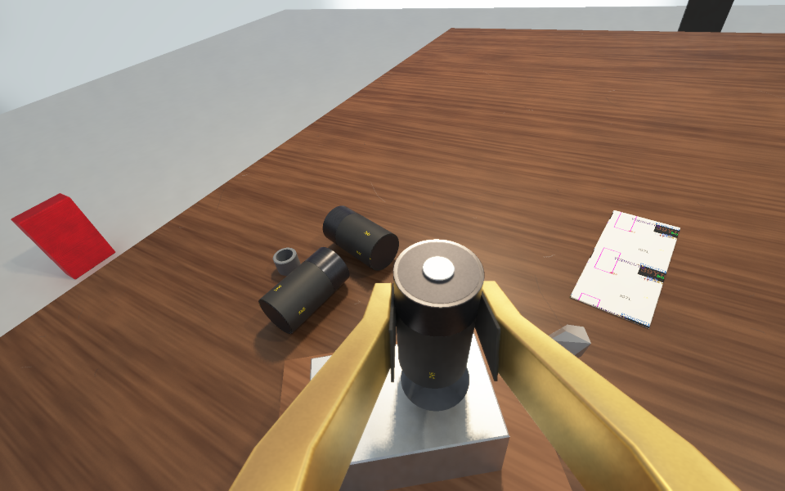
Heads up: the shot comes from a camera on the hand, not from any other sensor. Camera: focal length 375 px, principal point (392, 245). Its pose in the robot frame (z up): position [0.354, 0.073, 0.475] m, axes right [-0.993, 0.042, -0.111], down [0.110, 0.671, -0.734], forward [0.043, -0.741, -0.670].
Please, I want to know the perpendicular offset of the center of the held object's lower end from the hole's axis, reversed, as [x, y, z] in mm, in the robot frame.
[0.0, 4.3, 0.0]
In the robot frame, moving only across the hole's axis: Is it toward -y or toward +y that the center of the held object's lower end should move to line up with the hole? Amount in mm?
+y, 4.3 mm
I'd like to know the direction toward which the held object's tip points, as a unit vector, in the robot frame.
[0.07, -0.04, -1.00]
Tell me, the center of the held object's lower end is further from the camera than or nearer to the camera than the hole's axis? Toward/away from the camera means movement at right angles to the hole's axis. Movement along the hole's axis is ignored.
Further
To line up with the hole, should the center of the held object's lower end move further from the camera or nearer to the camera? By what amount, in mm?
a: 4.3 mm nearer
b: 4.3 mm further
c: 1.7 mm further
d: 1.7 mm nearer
a
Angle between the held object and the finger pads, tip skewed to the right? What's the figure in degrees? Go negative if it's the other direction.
0
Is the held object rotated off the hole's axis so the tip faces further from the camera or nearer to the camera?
Further
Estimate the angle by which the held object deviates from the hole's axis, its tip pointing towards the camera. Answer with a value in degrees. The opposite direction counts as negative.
-2
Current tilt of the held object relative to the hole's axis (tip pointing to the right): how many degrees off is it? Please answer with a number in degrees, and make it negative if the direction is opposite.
-4
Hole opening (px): (434, 376)
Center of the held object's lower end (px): (432, 355)
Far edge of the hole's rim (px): (432, 346)
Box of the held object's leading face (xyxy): [398, 325, 467, 389]
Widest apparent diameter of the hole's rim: 69 px
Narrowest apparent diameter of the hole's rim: 64 px
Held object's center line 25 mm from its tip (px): (434, 325)
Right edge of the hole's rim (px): (469, 375)
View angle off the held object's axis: 29°
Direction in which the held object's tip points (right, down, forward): [0.04, 0.71, 0.70]
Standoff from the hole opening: 12.4 mm
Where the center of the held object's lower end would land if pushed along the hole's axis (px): (433, 368)
